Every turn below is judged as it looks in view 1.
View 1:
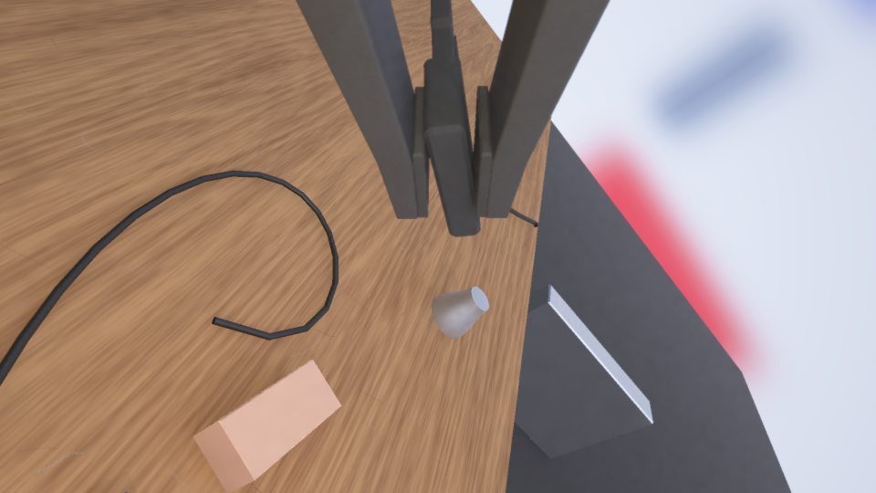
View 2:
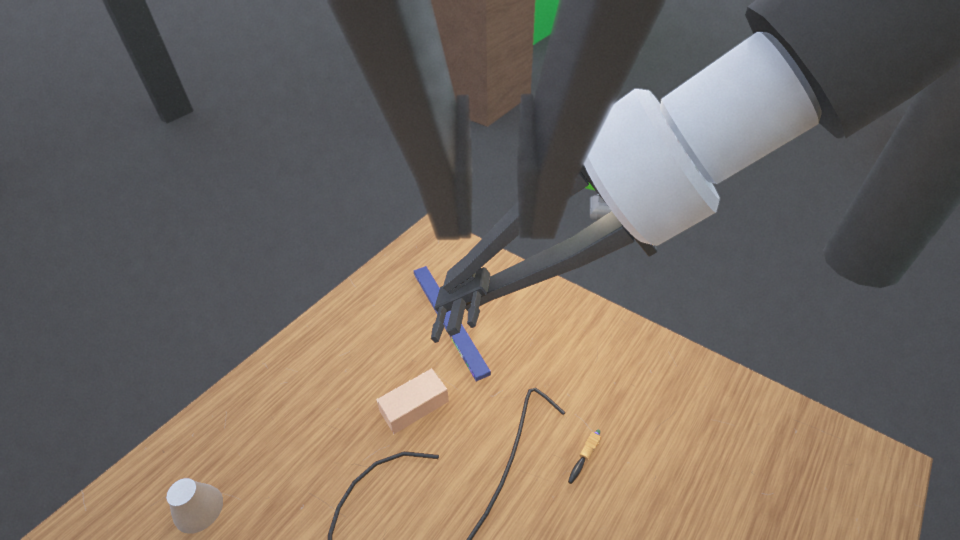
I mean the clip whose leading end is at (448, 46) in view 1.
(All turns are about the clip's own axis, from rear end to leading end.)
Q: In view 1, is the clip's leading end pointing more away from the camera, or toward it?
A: away

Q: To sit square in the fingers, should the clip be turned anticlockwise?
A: no

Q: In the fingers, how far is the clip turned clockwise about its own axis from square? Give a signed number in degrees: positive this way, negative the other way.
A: -8
